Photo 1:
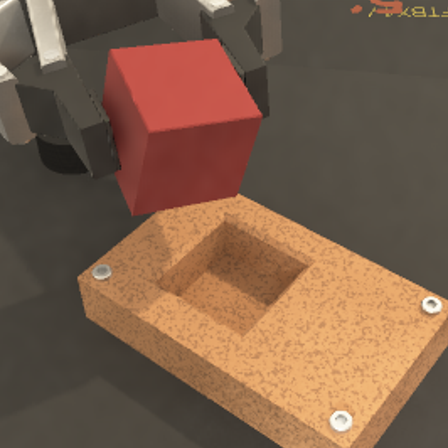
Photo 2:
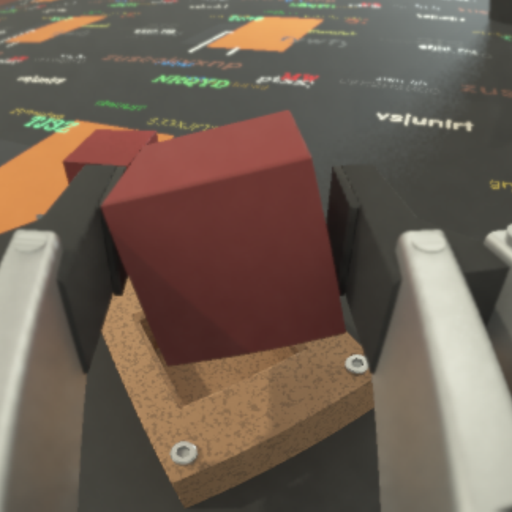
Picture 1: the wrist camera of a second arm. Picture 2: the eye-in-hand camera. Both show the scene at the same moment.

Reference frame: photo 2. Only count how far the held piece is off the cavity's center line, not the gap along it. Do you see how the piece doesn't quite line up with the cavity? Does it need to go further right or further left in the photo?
It needs to go further left.
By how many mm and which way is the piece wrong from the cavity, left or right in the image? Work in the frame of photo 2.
10 mm right
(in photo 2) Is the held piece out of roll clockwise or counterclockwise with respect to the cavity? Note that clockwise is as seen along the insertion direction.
Clockwise
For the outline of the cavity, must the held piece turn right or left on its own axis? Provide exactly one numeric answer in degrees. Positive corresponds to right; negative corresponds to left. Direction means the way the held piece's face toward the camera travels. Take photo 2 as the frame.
28
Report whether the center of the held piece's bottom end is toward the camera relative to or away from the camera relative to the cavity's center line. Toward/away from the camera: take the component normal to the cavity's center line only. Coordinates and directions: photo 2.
Toward
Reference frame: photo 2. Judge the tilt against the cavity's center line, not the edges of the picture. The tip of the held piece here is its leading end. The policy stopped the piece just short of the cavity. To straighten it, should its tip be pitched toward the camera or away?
Its tip should be pitched away from the camera.
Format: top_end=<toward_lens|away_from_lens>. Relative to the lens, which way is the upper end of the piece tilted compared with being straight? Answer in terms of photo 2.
top_end=away_from_lens
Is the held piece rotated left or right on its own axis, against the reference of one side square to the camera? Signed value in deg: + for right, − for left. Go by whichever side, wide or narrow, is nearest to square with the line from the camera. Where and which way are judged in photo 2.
-8
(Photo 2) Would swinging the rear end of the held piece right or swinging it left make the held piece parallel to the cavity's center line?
Right
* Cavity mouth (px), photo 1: (232, 270)
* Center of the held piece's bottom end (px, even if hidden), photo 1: (166, 166)
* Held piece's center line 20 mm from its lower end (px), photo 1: (177, 117)
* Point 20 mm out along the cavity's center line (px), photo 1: (229, 223)
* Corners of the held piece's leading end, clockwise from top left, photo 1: (99, 136), (195, 122), (234, 196), (133, 215)
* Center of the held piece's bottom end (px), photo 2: (254, 302)
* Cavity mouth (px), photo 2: (214, 333)
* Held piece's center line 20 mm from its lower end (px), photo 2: (229, 217)
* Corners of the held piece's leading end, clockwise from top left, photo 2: (188, 277), (318, 249), (343, 333), (170, 366)
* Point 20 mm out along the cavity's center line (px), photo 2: (207, 283)
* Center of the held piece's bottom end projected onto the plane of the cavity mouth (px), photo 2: (259, 387)
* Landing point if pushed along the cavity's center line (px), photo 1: (175, 241)
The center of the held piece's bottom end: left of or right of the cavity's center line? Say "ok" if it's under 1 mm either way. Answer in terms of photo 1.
Left
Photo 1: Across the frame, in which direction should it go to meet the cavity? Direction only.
right
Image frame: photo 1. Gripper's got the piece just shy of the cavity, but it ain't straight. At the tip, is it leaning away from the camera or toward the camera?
Away
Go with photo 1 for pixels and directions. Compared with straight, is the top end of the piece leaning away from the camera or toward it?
Toward
